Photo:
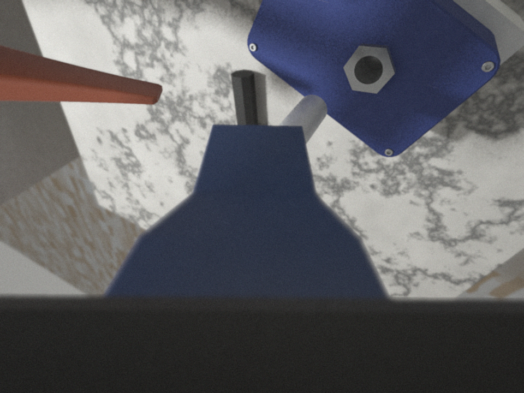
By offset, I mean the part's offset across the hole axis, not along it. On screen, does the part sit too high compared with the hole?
No
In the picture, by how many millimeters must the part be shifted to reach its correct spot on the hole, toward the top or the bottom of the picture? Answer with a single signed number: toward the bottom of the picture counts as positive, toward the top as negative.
-4.1 mm
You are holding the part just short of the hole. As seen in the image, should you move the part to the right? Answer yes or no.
Yes
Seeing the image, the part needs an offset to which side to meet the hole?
The right
